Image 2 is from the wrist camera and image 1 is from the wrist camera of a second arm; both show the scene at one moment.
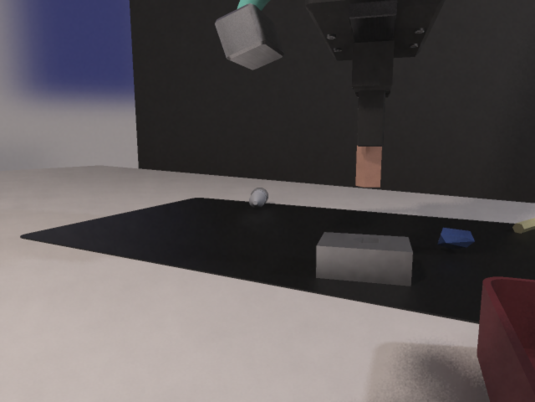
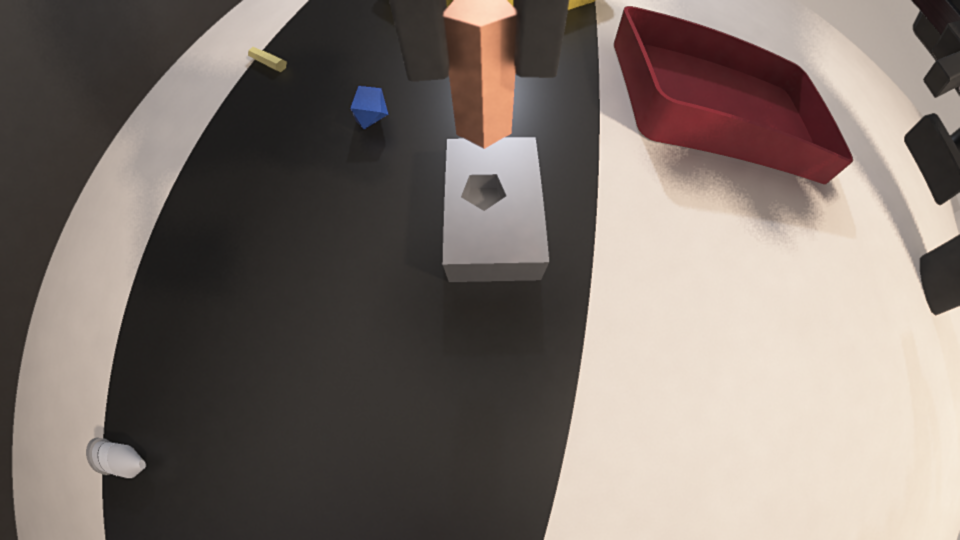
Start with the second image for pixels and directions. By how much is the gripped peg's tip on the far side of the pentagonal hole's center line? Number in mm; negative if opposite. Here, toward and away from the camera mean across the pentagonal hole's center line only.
0.0
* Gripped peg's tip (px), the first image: [369, 186]
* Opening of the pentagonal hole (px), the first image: [367, 239]
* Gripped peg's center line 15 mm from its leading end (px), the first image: [370, 160]
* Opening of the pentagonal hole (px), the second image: [483, 190]
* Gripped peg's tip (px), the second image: [483, 127]
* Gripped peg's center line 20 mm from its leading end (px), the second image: [482, 72]
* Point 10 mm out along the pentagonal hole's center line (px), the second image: [483, 174]
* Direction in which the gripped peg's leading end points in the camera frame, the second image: [0.03, 0.33, 0.94]
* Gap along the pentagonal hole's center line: 33.2 mm
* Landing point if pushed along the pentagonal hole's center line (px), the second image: [484, 190]
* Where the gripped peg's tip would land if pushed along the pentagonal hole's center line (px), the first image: [367, 240]
